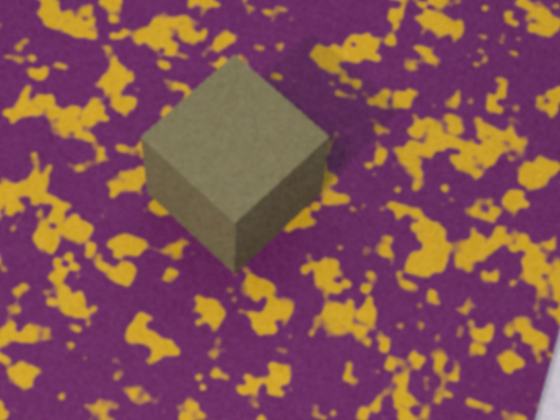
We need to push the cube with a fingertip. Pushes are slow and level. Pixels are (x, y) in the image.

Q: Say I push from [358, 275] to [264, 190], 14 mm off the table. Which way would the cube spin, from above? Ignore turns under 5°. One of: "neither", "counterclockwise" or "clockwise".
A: neither
